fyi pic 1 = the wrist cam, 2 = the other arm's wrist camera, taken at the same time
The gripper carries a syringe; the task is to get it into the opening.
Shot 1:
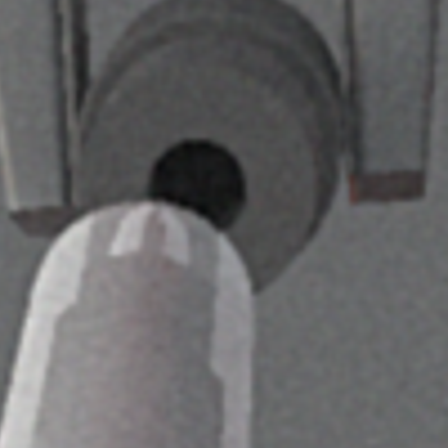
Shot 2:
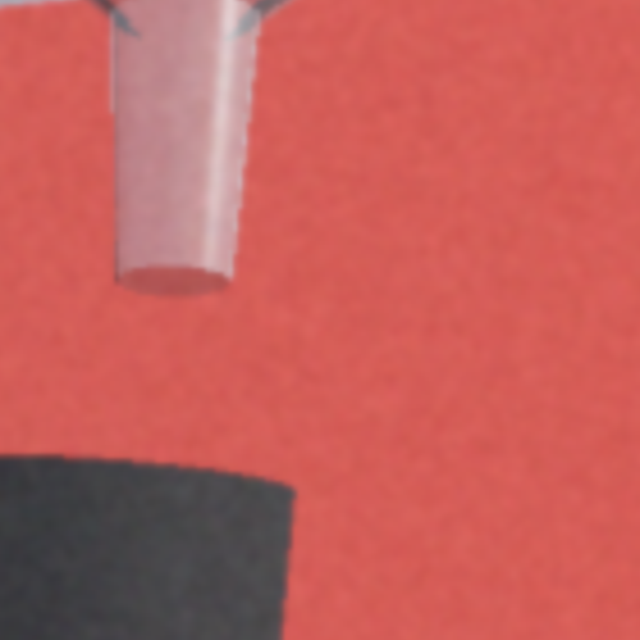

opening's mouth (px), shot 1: (196, 190)
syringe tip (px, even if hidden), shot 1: (152, 241)
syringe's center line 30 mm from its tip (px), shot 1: (127, 423)
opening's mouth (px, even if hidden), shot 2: (97, 478)
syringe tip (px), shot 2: (173, 281)
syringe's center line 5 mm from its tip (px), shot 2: (179, 150)
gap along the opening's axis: 8 mm
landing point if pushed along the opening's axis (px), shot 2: (156, 486)
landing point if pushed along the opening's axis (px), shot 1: (162, 214)
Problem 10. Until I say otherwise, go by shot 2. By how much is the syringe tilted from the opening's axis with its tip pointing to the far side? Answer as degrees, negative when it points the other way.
-6
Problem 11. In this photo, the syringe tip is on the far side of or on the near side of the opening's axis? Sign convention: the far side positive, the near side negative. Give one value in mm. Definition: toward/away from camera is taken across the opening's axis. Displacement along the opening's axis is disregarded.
1
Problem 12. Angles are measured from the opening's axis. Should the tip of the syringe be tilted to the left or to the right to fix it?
The tip should be tilted to the left.
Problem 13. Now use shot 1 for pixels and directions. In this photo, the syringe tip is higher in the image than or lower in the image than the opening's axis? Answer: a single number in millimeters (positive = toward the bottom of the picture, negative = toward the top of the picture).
2
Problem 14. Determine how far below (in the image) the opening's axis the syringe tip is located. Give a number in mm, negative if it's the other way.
2
